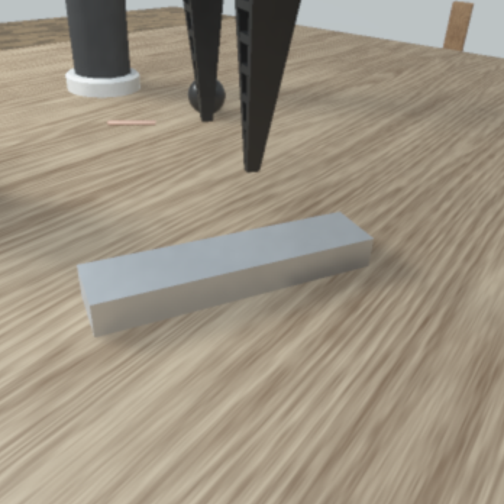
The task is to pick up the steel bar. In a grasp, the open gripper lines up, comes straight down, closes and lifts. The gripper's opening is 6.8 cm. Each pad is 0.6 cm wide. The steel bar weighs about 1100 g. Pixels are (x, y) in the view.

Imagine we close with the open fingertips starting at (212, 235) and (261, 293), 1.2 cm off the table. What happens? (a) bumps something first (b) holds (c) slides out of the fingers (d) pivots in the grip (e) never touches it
b
